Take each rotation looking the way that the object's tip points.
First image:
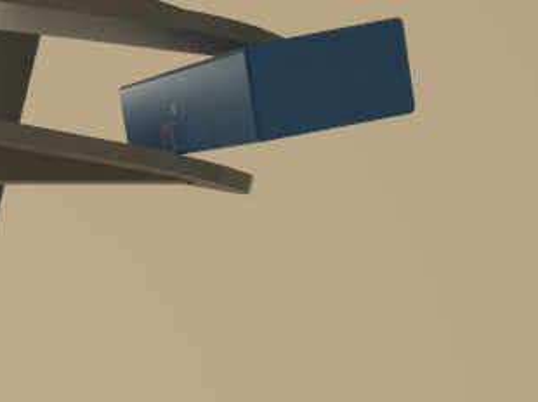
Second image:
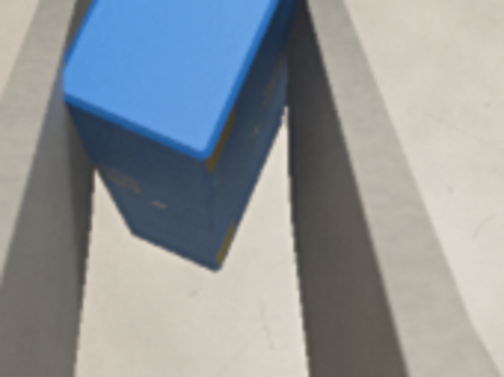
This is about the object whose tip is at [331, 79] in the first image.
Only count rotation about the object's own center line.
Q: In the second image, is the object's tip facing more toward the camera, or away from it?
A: Away
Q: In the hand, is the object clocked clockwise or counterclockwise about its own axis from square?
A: Clockwise
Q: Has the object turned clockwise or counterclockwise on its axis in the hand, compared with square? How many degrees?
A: Clockwise, 24°
